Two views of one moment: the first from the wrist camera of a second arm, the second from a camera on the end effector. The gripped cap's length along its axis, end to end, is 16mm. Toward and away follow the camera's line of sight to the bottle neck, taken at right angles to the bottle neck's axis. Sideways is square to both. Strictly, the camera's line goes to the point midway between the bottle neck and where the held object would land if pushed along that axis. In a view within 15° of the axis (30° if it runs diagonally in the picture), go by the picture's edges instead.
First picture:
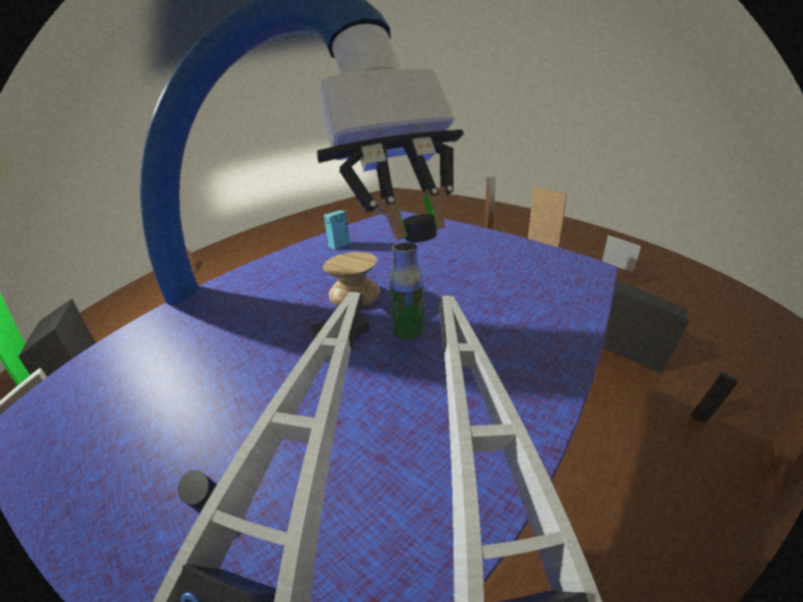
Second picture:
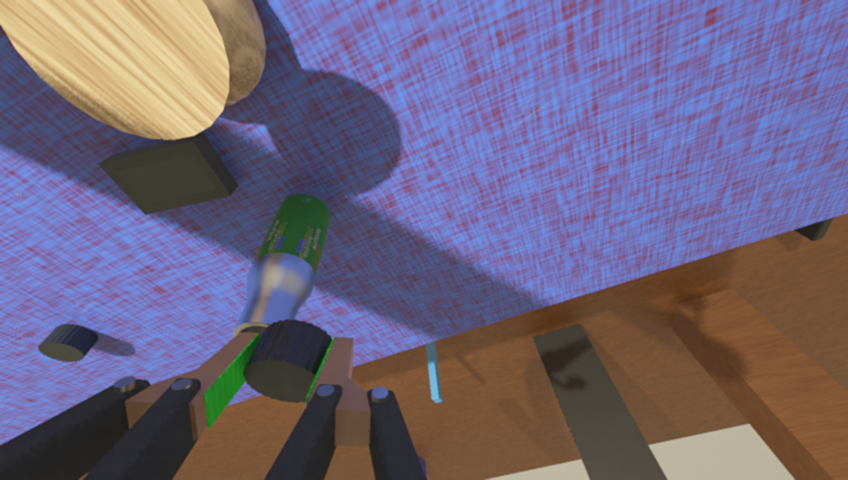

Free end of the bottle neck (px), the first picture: (404, 246)
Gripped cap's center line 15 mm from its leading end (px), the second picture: (284, 379)
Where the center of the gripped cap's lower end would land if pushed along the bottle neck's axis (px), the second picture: (302, 332)

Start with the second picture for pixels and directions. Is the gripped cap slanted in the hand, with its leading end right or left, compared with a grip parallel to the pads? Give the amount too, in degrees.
Right, 3 degrees

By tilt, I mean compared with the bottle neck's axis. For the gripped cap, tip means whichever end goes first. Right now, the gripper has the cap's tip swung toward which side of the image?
Right
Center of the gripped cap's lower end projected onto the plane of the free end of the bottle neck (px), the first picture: (421, 241)
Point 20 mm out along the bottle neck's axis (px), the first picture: (403, 223)
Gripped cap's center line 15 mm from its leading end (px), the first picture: (418, 219)
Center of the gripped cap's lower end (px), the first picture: (421, 236)
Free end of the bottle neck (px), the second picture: (261, 339)
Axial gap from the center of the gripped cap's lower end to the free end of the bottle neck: 4.6 mm

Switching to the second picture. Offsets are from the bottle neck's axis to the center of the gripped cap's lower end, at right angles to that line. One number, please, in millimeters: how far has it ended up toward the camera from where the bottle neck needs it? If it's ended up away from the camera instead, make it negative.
+9.5 mm

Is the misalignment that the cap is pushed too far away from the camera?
No
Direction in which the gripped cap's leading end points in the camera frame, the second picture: [0.05, -0.58, 0.81]
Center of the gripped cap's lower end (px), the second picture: (300, 342)
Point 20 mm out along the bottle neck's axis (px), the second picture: (243, 389)
